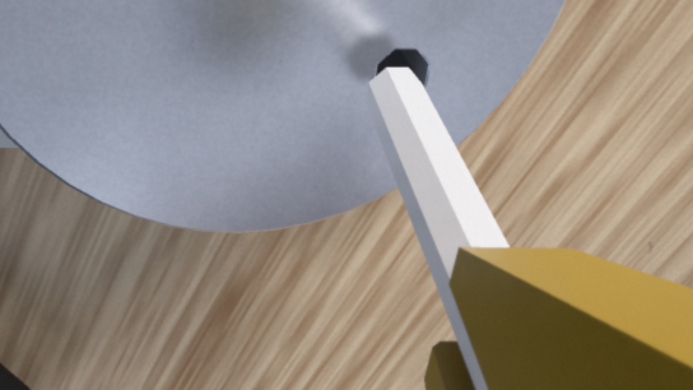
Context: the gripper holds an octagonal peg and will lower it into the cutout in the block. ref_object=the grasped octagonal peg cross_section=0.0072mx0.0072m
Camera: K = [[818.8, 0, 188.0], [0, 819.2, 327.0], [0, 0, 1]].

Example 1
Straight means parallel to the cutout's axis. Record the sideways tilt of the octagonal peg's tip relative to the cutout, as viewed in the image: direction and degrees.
Right, 4°

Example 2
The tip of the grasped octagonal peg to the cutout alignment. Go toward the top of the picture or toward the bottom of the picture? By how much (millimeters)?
0 mm

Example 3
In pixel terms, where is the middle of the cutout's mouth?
(401, 75)

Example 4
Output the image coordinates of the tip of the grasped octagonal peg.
(393, 93)

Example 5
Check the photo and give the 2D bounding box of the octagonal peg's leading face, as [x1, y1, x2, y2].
[366, 67, 420, 117]

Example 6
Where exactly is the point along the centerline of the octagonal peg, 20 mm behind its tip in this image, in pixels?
(424, 161)

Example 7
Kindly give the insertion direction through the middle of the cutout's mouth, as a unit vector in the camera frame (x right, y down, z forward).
[-0.05, -0.63, 0.78]

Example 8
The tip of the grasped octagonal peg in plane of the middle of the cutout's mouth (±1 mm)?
No

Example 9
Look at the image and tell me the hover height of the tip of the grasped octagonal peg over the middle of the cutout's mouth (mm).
7 mm

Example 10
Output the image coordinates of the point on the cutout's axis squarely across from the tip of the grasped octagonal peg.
(414, 93)

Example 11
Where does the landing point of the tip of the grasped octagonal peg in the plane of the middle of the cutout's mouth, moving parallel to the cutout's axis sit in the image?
(381, 74)
